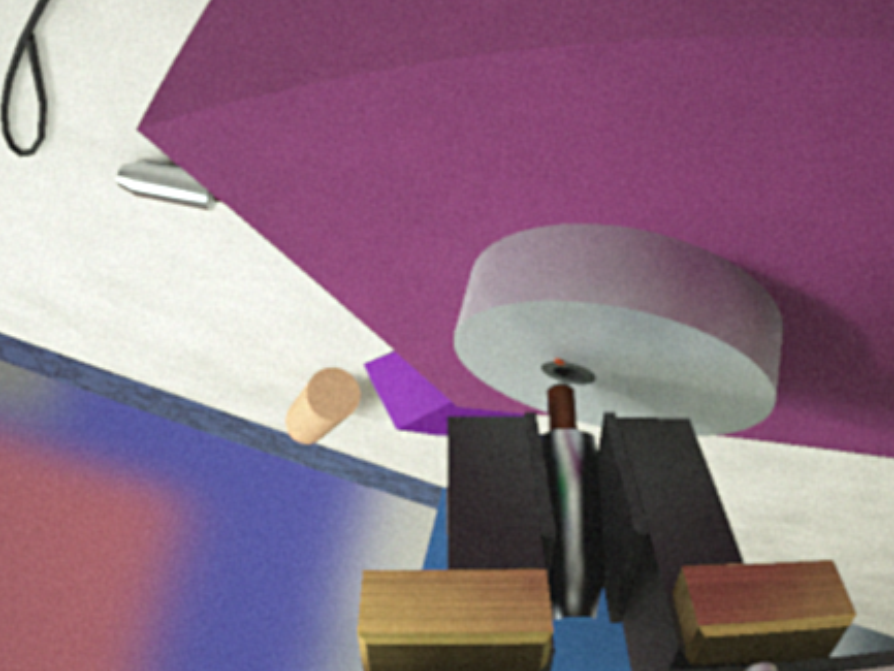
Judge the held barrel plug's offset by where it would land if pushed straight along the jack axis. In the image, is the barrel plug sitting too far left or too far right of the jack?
Left
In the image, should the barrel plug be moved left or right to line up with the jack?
Right
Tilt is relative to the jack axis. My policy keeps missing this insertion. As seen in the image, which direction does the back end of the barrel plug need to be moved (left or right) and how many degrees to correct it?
Left, 15 degrees
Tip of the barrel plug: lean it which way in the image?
Right
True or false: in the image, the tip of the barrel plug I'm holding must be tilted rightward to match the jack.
True
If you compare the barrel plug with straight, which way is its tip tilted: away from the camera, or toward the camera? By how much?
Away from the camera, 6 degrees
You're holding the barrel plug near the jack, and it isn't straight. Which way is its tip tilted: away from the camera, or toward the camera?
away
